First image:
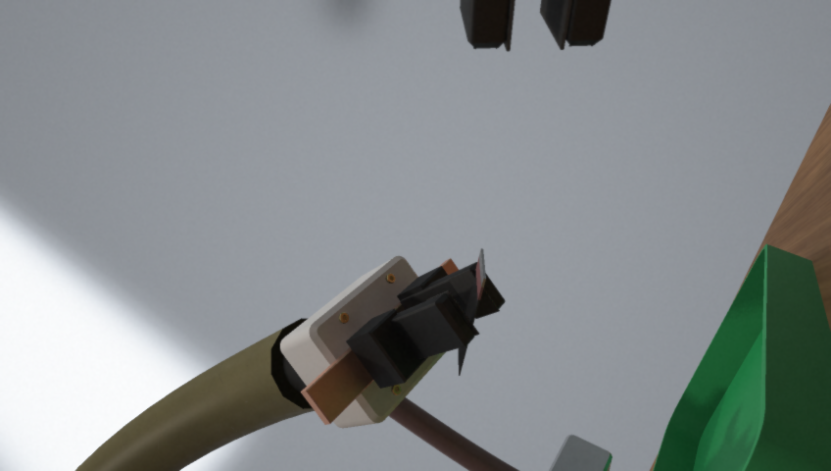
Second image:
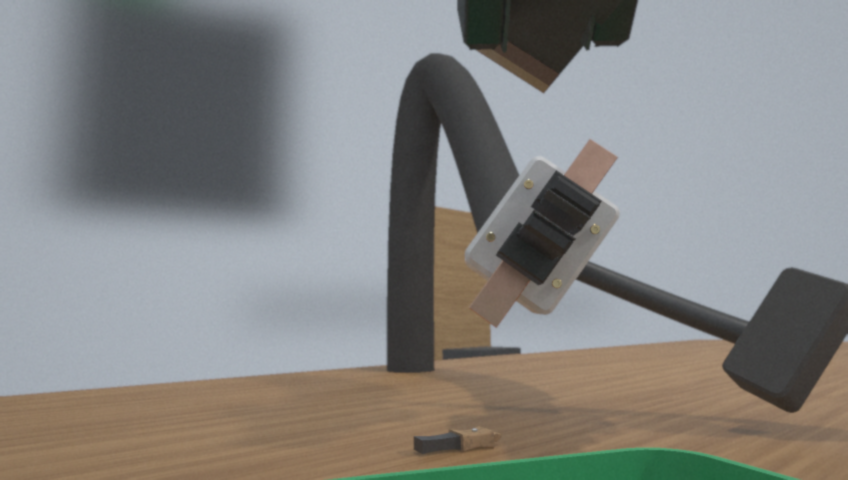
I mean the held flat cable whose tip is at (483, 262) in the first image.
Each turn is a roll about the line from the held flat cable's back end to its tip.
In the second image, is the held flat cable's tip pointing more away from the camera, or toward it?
away

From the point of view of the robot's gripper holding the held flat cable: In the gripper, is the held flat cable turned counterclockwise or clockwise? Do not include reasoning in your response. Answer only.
clockwise

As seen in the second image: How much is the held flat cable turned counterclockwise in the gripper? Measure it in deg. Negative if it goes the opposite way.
-33

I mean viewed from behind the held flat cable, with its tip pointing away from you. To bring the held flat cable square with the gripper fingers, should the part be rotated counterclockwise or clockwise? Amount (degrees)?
33° counterclockwise

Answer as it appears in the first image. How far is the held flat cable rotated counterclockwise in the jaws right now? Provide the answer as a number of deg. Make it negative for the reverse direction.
+33
